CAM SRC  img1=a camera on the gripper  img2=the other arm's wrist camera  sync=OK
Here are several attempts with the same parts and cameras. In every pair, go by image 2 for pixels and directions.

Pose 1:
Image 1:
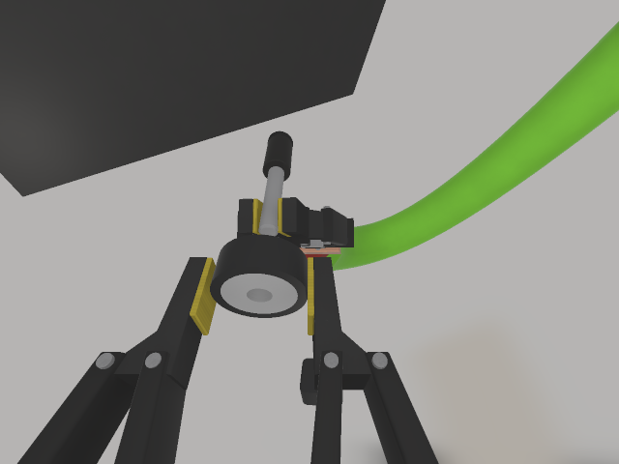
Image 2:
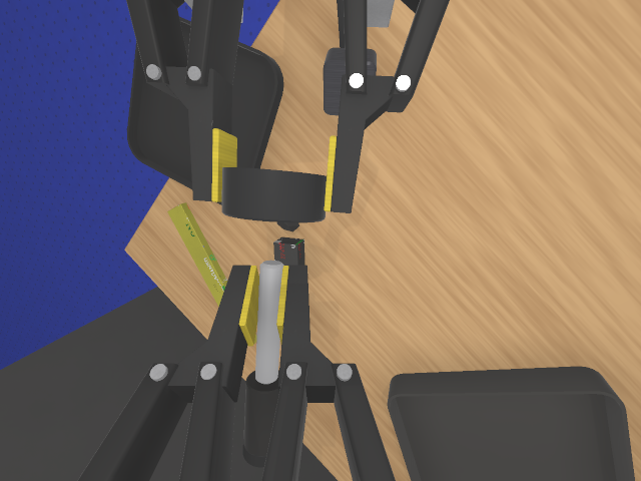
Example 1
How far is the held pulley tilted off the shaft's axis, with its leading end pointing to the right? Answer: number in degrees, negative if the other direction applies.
0.0
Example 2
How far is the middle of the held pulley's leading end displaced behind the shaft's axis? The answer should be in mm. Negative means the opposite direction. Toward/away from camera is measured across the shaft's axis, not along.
0.0
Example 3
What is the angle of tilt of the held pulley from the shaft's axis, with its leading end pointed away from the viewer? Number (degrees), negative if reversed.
0.0
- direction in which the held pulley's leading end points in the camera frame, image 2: [-0.08, 0.98, 0.17]

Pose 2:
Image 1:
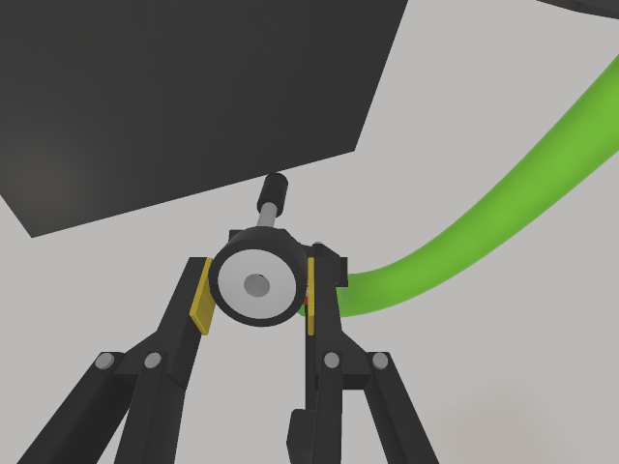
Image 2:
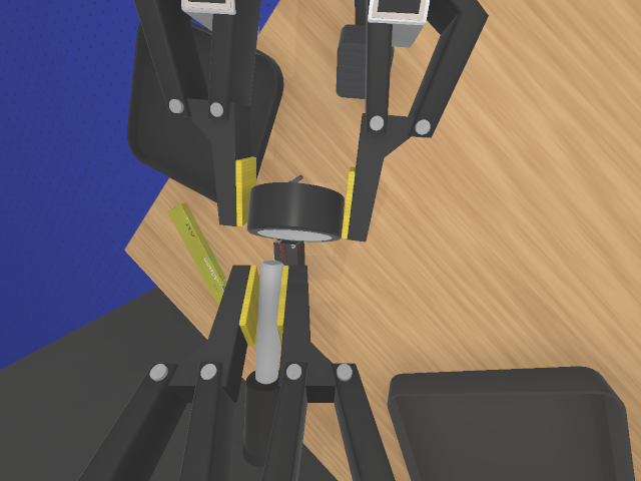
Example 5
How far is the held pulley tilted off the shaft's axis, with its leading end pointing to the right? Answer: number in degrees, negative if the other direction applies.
-1.3
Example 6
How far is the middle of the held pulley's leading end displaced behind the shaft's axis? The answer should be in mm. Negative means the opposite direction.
+5.4
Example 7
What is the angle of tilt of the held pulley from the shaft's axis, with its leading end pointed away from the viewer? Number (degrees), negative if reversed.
-16.8
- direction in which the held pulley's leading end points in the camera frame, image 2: [-0.06, 0.99, -0.12]
